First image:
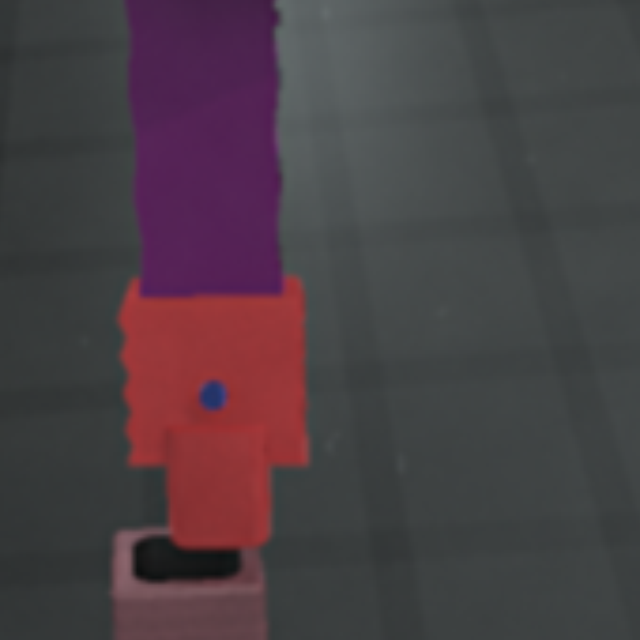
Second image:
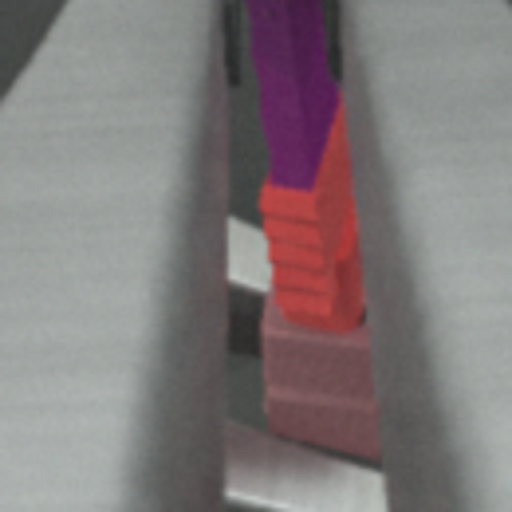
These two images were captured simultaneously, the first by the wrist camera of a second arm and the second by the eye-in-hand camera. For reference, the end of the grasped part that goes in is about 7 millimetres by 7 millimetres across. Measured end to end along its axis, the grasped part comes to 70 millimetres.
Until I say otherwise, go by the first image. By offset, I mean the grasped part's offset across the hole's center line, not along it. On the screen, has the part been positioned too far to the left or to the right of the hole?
It has been positioned too far to the right.
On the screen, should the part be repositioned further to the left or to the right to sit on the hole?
It should be repositioned further to the left.
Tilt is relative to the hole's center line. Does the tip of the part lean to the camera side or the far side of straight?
It leans to the far side, by 4°.
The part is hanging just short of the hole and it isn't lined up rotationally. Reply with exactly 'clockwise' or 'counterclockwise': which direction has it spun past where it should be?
clockwise
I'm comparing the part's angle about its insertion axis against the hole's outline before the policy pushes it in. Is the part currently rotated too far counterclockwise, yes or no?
No.
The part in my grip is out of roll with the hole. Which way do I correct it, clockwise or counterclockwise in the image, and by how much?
Counterclockwise, by 7°.
